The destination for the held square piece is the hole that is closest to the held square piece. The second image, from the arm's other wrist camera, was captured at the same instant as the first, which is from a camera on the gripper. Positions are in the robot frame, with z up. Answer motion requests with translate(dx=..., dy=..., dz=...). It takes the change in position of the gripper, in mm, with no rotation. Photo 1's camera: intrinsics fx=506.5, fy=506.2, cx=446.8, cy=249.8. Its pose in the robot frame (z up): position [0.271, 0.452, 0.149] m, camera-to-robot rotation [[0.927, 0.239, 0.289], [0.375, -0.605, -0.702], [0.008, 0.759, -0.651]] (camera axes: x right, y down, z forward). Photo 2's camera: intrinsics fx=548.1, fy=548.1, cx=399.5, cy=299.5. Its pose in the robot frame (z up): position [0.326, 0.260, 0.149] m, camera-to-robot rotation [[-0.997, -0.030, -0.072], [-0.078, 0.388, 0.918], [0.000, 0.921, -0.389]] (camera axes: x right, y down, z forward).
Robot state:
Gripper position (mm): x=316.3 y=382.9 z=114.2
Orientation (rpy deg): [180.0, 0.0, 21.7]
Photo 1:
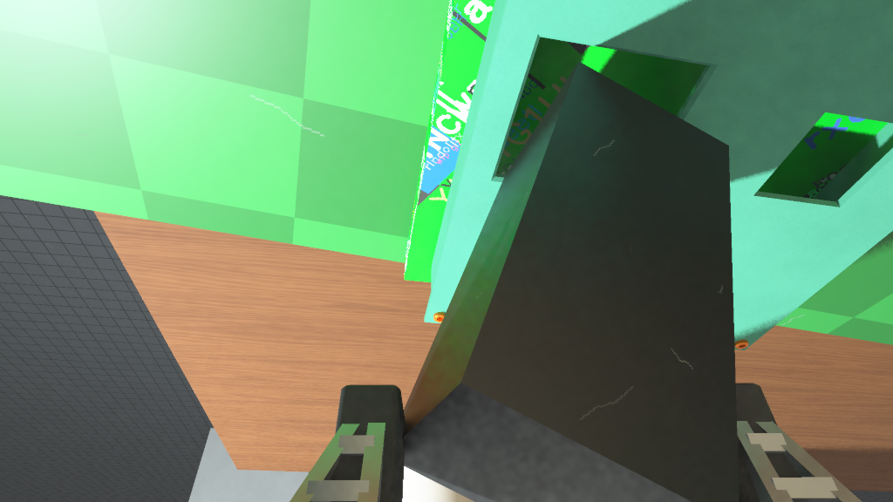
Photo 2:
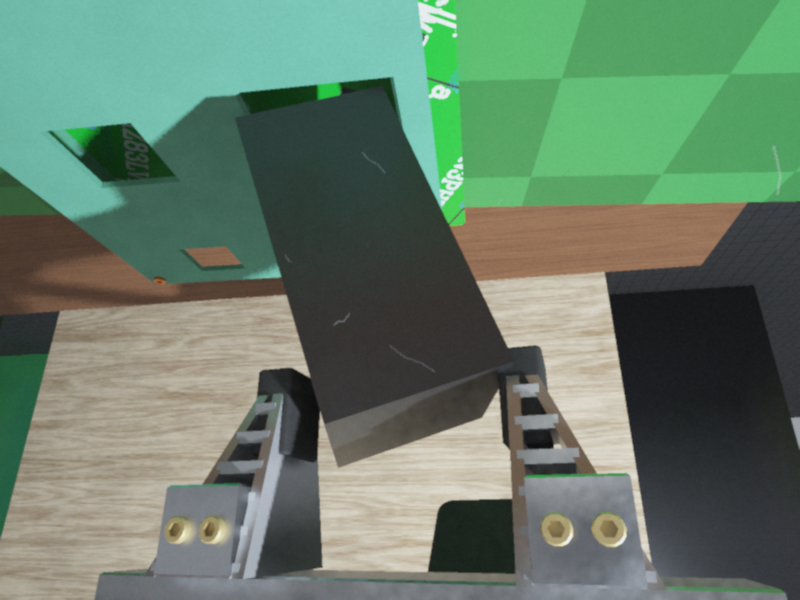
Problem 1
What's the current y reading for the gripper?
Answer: 382.9
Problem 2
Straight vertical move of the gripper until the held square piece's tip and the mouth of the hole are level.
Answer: translate(dx=0.0, dy=0.0, dz=-8.4)
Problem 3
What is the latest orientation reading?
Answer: [180.0, 0.0, 21.7]
